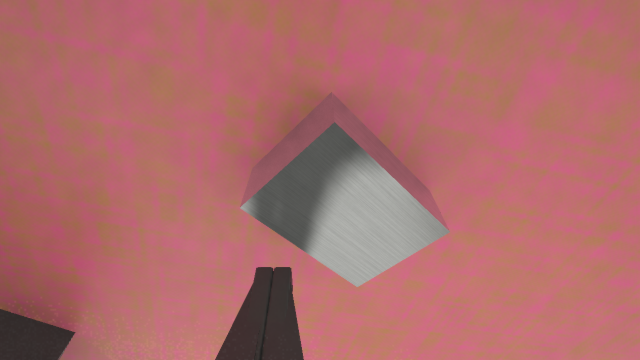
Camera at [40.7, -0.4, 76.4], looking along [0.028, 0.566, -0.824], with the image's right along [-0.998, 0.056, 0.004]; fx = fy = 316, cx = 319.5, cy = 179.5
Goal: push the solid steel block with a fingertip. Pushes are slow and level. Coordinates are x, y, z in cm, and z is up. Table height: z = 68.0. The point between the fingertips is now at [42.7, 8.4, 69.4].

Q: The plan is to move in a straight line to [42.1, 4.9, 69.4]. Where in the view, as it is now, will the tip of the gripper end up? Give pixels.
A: [280, 196]

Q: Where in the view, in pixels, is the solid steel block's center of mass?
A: [345, 198]

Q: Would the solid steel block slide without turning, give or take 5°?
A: No.
